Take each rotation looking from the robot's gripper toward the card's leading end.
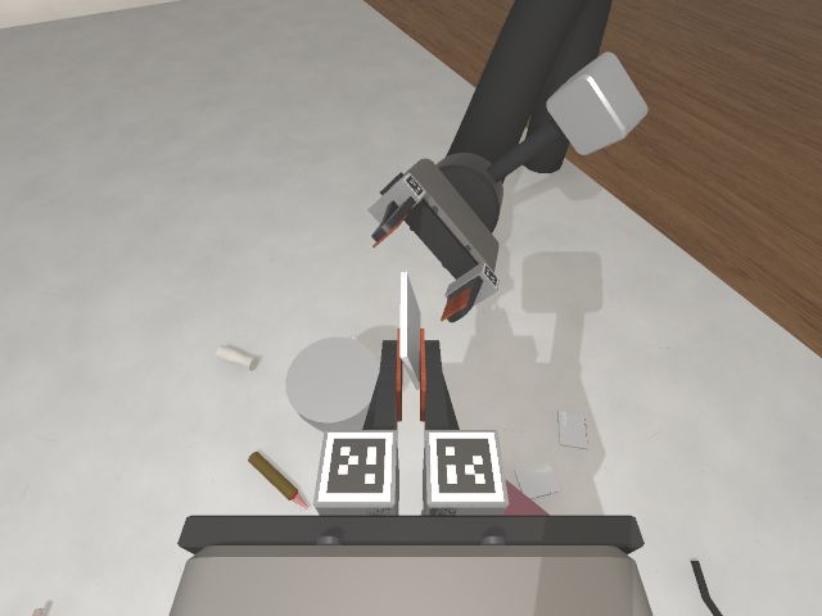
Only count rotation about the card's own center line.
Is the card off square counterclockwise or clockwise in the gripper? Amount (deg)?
12° counterclockwise
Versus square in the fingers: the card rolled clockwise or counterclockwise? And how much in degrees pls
12° counterclockwise
